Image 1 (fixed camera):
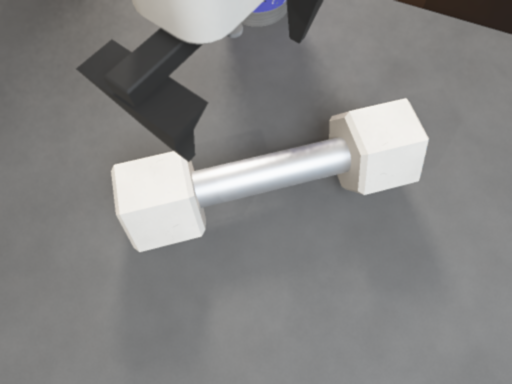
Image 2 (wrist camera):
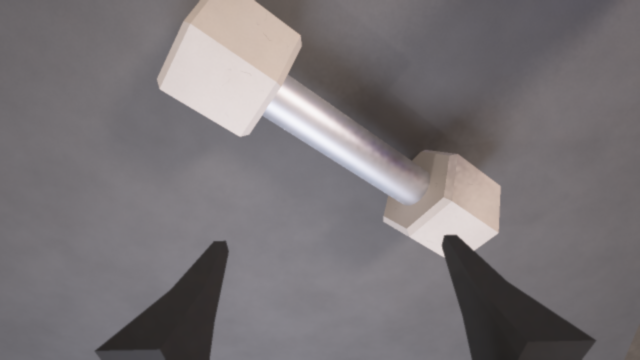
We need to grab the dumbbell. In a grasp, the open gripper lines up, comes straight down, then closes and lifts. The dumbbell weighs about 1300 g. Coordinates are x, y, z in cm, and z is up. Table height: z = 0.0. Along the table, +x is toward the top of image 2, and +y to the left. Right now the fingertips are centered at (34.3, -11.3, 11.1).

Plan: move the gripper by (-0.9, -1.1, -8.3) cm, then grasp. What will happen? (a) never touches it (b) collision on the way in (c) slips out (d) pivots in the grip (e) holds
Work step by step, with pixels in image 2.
Open fingertips: (283, 147) and (413, 143)
Their height above the table: 2.8 cm
Way in: clear.
The fingers overlap it by 1.1 cm from their tips.
They meet a corner or a slope.
That's too steep for friction to hold.
Answer: c
